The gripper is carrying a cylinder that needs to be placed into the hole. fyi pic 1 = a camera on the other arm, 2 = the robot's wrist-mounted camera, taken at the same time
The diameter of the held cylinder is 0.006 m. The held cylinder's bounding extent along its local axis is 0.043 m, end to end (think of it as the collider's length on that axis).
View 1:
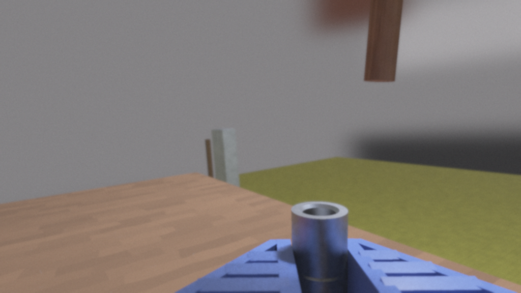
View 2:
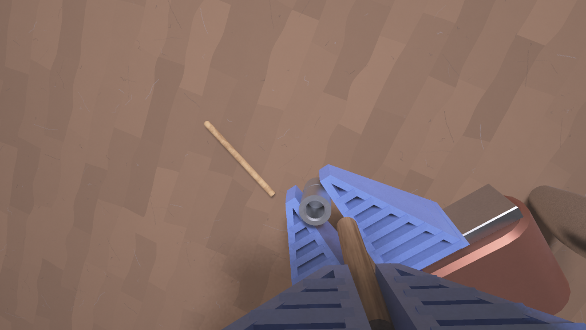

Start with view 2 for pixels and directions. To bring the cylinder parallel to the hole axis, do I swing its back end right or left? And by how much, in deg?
left, 4 deg

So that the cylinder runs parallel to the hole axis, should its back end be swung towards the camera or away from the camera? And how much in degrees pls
0 deg

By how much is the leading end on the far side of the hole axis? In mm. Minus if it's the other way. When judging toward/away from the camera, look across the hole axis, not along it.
-6.2

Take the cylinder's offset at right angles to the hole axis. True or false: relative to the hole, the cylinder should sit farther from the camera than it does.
True
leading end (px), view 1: (379, 81)
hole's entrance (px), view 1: (319, 209)
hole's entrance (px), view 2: (315, 210)
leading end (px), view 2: (346, 226)
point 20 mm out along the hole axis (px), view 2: (312, 234)
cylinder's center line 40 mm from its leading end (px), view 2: (374, 321)
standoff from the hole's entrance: 27.0 mm
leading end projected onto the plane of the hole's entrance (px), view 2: (343, 195)
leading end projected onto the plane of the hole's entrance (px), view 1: (377, 209)
